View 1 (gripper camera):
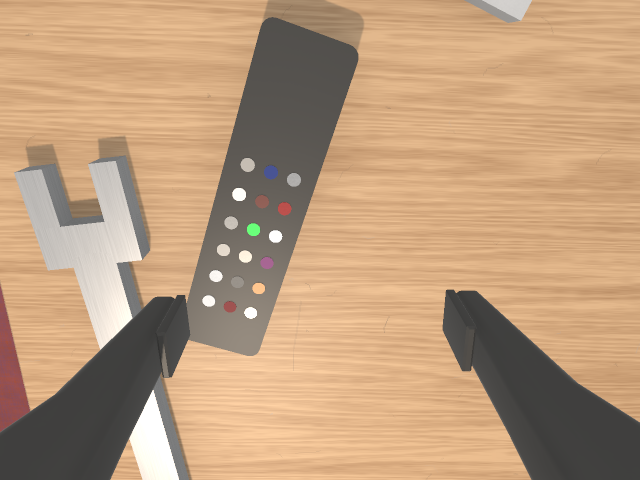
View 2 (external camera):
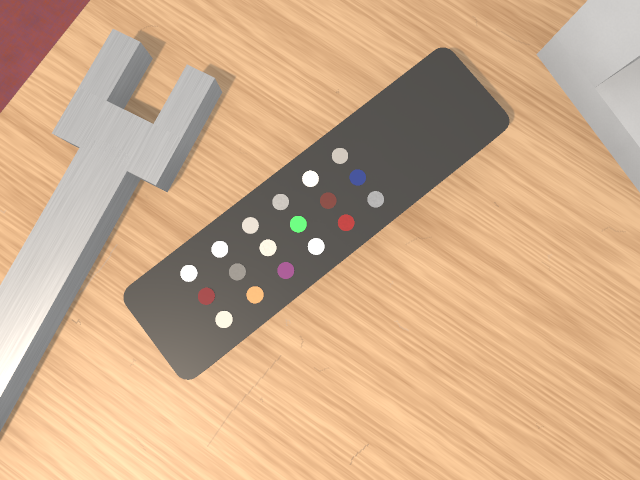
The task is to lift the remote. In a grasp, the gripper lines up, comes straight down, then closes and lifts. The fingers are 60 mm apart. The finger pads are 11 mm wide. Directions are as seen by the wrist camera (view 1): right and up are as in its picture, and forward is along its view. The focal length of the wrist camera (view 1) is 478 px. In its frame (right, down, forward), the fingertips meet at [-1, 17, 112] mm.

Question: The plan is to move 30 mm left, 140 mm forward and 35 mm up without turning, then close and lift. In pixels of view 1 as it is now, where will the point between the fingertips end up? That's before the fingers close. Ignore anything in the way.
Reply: [260, 205]

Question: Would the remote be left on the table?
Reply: No

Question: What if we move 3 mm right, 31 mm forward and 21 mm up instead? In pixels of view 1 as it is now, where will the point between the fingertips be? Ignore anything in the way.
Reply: [325, 225]

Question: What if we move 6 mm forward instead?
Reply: [316, 308]
